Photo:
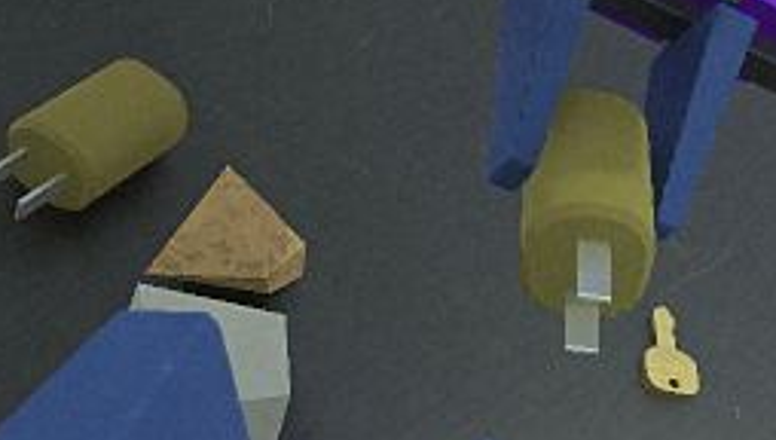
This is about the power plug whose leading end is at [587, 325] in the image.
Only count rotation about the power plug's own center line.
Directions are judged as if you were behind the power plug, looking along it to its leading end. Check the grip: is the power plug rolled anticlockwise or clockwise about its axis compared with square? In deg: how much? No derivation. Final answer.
clockwise, 18°
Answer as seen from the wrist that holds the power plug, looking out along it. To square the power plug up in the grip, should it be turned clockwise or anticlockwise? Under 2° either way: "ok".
anticlockwise
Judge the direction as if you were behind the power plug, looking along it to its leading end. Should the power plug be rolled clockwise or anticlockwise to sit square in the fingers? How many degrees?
anticlockwise, 18°
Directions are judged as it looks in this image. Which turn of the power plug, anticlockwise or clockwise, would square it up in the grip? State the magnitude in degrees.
clockwise, 18°
